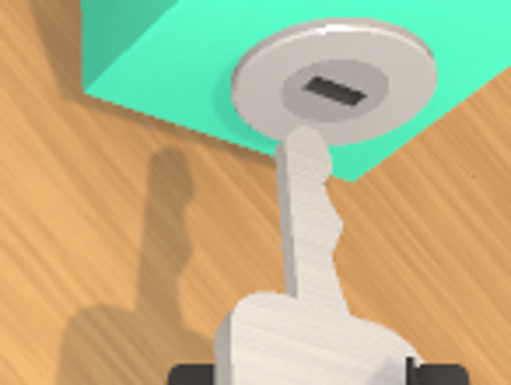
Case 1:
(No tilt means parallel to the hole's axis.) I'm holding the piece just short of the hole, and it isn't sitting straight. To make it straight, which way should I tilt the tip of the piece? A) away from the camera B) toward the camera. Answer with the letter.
B

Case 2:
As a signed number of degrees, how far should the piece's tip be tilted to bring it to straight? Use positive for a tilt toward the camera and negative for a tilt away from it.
+10°

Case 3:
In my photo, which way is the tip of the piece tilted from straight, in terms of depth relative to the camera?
Away from the camera

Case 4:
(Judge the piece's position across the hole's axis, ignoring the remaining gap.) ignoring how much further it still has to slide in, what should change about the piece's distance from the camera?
make it farther

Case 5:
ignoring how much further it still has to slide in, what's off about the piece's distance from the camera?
it's too close

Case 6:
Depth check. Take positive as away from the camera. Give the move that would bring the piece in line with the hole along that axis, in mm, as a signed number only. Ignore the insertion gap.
+3.1

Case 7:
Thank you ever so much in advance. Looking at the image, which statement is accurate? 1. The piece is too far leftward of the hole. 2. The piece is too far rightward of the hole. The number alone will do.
1
